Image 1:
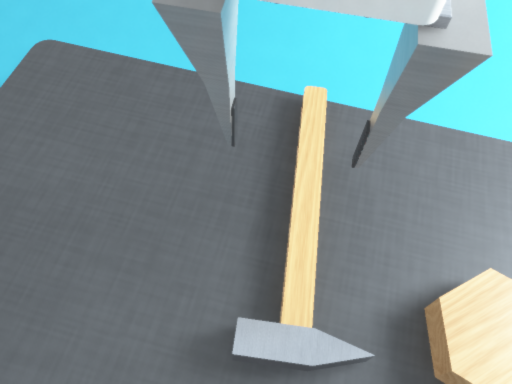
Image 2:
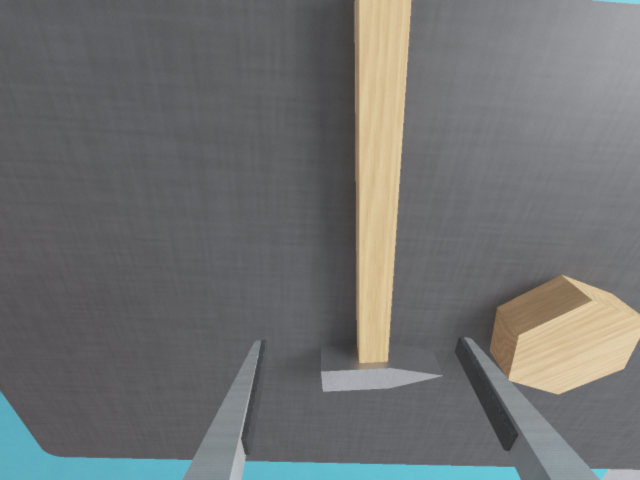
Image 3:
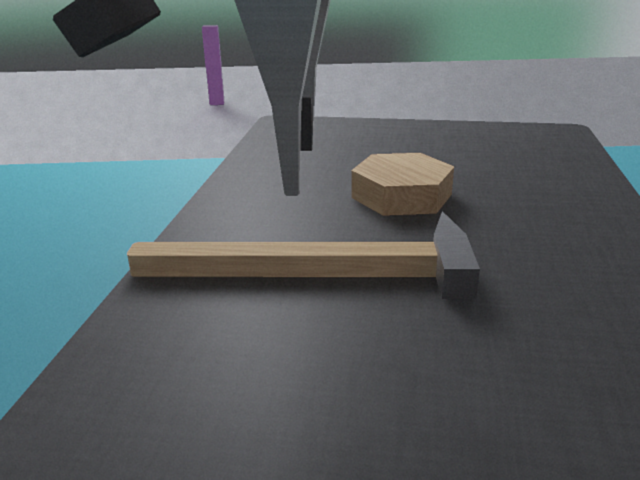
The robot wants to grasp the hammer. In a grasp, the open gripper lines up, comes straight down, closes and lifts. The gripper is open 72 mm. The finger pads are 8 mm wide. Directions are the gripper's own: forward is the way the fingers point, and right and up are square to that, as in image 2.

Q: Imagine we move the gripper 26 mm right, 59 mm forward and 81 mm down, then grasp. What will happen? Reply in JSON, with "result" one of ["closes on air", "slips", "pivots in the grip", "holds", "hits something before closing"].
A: {"result": "closes on air"}

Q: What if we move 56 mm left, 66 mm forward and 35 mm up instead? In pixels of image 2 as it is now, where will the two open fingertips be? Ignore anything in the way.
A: (172, 198) and (311, 196)

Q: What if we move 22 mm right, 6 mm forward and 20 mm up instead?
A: (324, 294) and (518, 291)

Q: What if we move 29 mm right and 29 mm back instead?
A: (352, 422) and (594, 418)
